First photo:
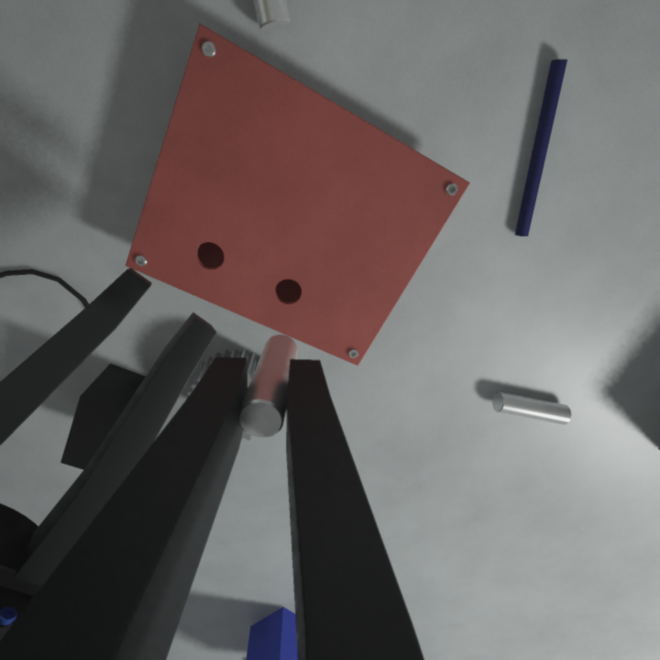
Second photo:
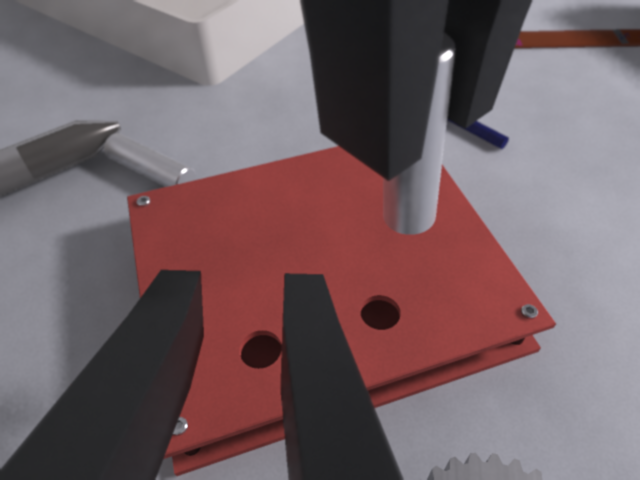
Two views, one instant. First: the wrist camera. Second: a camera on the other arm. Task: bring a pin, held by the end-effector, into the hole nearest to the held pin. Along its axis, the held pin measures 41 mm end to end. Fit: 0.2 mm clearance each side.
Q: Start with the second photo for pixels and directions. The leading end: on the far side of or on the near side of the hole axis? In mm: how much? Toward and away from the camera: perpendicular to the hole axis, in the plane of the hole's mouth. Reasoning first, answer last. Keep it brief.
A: The second photo: leading end at (409, 216), hole at (380, 312)
The first photo: leading end at (281, 349), hole at (288, 291)
Let g be the gap along the axis, d the offset away from the second photo's camera, and s the offset to the right in the second photo
s ≈ 3.7 mm
In the second photo it looks 21.2 mm out along the axis: 0.53 g + 0.85 d - 0.02 s = 21.2
In the first photo it looks 19.4 mm out along the axis: 0.34 g - 0.66 d + 0.67 s = 19.4
Solving: g = 44.5 mm, d = -2.7 mm
=> Near side, 2.7 mm

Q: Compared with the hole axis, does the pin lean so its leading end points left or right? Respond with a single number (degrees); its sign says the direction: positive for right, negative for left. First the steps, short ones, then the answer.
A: Leading end at (409, 216)
10 mm back along its center line: (410, 183)
If it were straight, that would be at (414, 183)
The difference has a component of 3.4 px left
At about 5.02 px/mm, that's 3.4 / 5.02 = 0.7 mm
Its rear end leans asin(0.7 / 10) = 4° that way, so its leading end points right
=> 4

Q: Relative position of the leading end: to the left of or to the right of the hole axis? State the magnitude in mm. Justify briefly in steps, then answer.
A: Leading end at (409, 216), hole at (380, 312)
Gap along the axis ≈ 44.5 mm
Pushed straight in, it lands at (392, 321)
Its miss has a component of 13.2 px right
Scale that way ≈ 3.56 px/mm
Offset = 13.2 / 3.56 = 3.7 mm
=> Right, 3.7 mm

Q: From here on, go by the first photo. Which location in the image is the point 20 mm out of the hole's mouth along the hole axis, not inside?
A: (285, 309)

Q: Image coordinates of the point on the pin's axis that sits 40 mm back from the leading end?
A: (261, 418)

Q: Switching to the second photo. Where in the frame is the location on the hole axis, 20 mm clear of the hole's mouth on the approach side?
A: (385, 271)

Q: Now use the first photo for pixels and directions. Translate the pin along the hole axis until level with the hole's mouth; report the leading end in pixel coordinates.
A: (288, 301)
